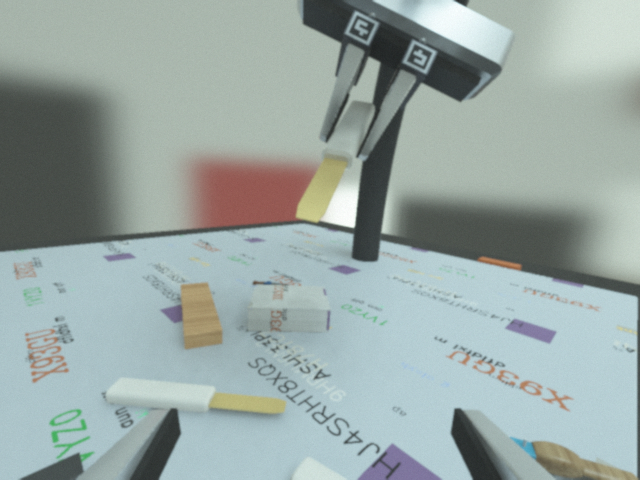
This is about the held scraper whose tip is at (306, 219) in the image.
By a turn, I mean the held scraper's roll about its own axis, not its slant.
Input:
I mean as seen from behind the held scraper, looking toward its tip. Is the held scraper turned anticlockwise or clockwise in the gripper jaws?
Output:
Clockwise

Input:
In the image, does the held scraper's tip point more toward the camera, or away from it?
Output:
Toward

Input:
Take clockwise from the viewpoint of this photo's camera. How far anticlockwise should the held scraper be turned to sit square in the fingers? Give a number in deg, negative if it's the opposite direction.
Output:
-17
